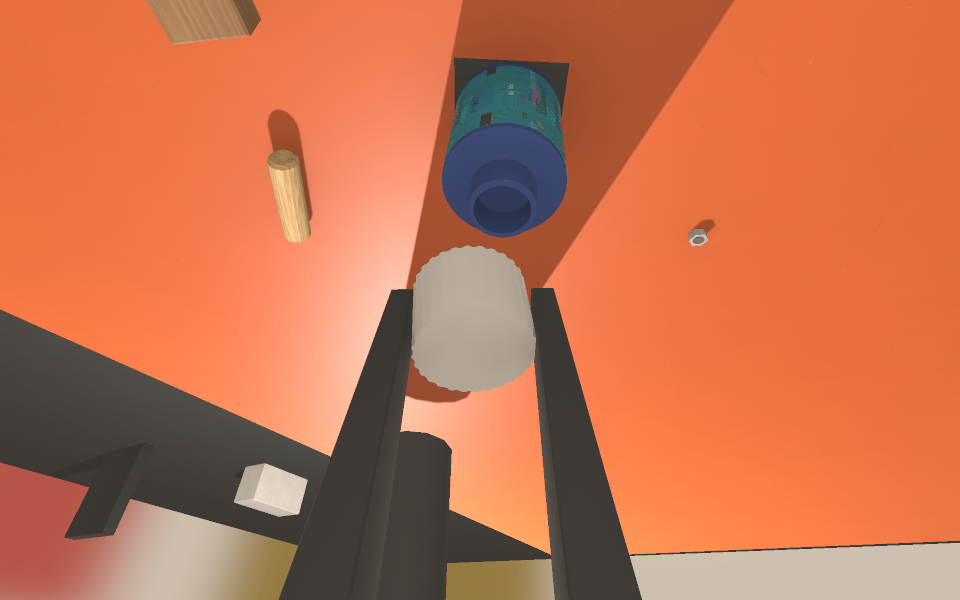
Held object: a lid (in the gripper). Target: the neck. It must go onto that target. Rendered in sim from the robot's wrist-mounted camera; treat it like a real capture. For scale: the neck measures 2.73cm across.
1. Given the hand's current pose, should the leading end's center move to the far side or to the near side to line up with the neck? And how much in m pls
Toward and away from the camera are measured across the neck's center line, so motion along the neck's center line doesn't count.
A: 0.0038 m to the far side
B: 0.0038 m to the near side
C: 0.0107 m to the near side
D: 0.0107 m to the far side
D
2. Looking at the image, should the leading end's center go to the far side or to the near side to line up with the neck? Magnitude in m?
far side, 0.0107 m
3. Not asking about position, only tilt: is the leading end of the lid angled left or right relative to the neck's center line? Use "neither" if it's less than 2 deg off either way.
left
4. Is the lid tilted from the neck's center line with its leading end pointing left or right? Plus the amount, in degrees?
left, 8 deg
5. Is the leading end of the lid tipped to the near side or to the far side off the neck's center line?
far side
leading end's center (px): [469, 290]
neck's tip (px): [502, 210]
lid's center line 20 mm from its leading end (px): [473, 339]
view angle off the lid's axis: 41 deg
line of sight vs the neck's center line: 36 deg
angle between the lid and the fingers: 5 deg
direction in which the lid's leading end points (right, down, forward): [-0.07, -0.67, 0.74]
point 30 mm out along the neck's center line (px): [499, 262]
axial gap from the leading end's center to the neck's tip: 0.0555 m
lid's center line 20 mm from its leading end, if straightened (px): [463, 343]
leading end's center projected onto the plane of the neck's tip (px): [481, 185]
